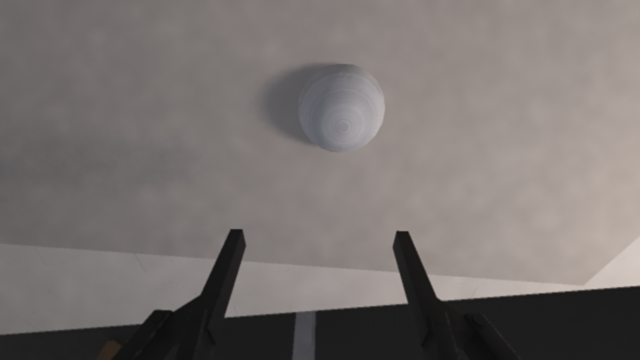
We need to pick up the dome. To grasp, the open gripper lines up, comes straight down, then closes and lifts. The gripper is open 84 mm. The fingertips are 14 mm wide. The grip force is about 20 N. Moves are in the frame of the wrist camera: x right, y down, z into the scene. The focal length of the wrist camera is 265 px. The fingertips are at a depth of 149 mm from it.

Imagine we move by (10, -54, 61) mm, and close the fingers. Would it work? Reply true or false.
false

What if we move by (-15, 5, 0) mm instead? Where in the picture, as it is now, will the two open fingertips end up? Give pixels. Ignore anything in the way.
(217, 247) and (367, 249)

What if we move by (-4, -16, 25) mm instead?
(249, 205) and (377, 206)

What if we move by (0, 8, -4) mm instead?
(242, 254) and (396, 256)

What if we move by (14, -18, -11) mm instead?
(265, 208) and (426, 210)

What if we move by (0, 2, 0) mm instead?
(244, 240) and (394, 242)

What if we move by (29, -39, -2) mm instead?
(296, 168) and (448, 170)

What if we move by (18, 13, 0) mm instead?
(276, 260) and (426, 262)
